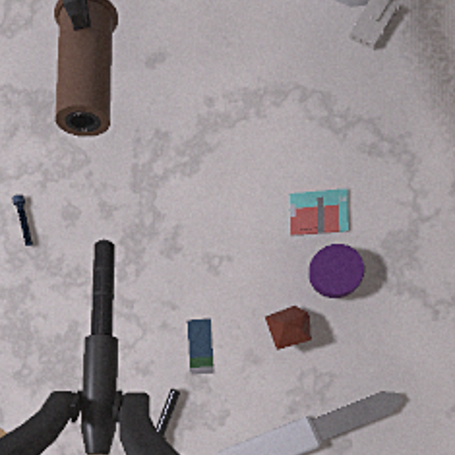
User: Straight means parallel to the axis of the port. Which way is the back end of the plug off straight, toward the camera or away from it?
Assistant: Toward the camera, by 5°.
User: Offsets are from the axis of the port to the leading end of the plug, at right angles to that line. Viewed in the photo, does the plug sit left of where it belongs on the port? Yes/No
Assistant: No
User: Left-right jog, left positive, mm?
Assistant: 7 mm
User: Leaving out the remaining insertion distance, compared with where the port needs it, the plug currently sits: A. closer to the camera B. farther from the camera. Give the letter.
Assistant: B
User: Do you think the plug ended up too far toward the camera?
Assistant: No
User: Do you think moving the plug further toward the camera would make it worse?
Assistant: No
